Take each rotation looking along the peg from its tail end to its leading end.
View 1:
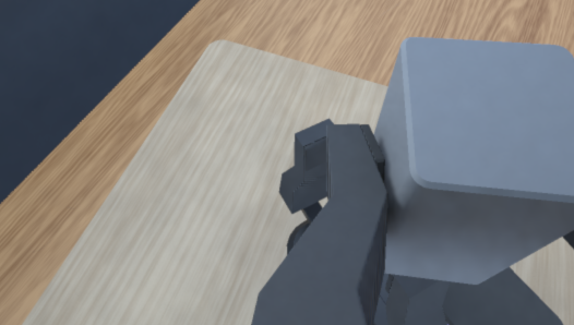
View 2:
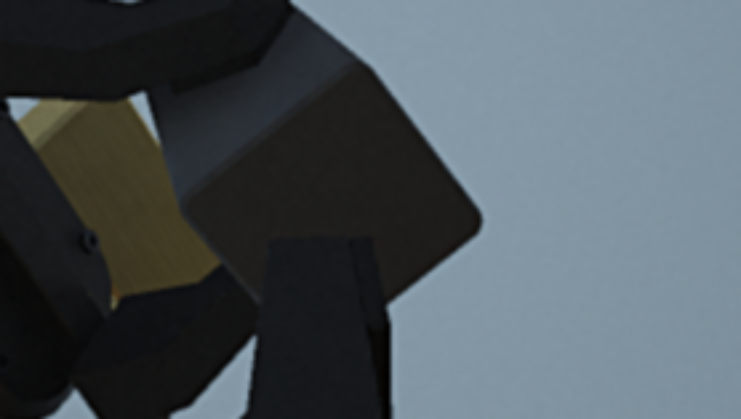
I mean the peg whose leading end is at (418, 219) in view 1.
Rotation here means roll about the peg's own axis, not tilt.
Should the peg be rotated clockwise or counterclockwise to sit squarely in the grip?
counterclockwise
